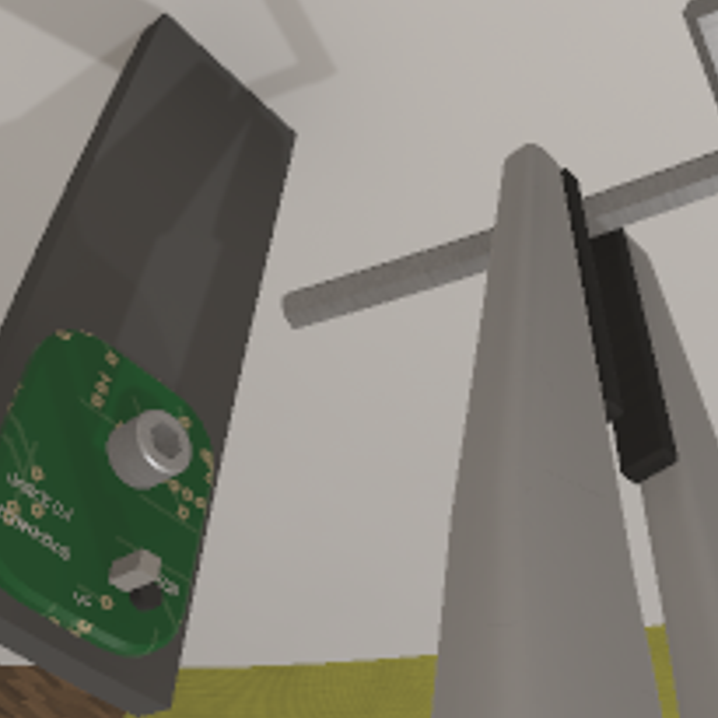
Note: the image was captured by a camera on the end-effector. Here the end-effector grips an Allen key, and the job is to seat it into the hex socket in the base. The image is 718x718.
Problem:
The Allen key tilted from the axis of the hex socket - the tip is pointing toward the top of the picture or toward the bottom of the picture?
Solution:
Up

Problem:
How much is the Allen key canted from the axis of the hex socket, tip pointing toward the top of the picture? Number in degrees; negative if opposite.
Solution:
13.1

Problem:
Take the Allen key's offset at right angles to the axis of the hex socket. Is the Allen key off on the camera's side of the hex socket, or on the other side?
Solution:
the other side

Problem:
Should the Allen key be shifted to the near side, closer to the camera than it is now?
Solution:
Yes

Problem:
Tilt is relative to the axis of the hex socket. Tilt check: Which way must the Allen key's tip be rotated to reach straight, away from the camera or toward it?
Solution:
The tip must be rotated 9.6° away from the camera.

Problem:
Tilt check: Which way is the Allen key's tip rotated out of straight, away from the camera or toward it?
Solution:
The tip is rotated 9.6° toward the camera.

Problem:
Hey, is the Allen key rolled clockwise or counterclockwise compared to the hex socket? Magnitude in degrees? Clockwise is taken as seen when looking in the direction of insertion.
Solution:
Unclear from this view: somewhere between 17.0° clockwise and 16.0° counterclockwise. A closer look or another angle would help.

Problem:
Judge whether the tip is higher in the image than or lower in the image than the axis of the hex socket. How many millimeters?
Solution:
5.7 mm higher

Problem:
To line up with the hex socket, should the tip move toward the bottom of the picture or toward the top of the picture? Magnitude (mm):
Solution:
5.7 mm down

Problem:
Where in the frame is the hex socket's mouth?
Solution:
(166, 440)

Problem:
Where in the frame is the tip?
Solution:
(290, 311)

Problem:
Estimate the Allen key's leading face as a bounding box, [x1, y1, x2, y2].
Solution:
[280, 293, 299, 329]

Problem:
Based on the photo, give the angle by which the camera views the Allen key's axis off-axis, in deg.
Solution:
64.5

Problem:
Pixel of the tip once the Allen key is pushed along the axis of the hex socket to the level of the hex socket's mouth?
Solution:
(153, 393)

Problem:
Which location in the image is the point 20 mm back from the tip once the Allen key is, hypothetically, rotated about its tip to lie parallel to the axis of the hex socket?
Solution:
(425, 227)

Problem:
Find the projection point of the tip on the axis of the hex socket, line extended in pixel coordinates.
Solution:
(306, 362)
